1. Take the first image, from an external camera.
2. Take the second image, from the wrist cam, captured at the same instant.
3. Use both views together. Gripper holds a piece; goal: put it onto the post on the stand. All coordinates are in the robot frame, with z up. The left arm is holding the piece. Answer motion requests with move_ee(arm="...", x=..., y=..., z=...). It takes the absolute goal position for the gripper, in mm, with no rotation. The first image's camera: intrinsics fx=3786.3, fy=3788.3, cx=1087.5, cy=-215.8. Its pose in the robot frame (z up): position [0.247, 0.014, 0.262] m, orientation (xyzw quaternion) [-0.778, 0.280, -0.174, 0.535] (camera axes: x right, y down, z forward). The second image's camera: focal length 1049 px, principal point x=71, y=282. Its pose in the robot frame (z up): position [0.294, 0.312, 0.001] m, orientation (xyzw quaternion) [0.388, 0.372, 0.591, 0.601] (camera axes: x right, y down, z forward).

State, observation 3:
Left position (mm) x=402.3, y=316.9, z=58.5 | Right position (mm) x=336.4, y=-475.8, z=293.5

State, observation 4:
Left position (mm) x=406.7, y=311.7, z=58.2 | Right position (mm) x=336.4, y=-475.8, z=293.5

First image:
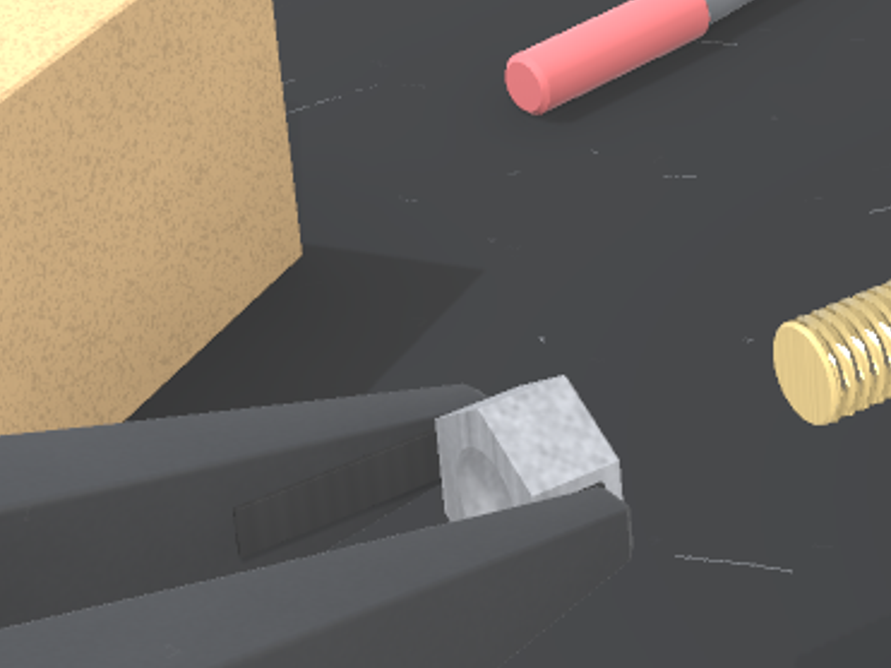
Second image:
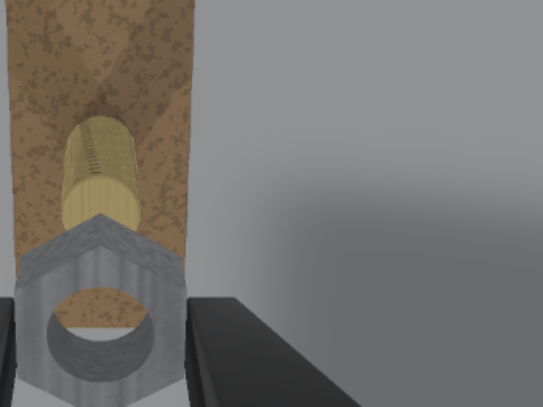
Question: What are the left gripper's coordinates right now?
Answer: x=406.7, y=311.7, z=58.2
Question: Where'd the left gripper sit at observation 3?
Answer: x=402.3, y=316.9, z=58.5
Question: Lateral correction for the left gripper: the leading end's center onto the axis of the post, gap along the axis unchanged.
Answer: move_ee(arm="left", x=406.7, y=311.7, z=58.2)
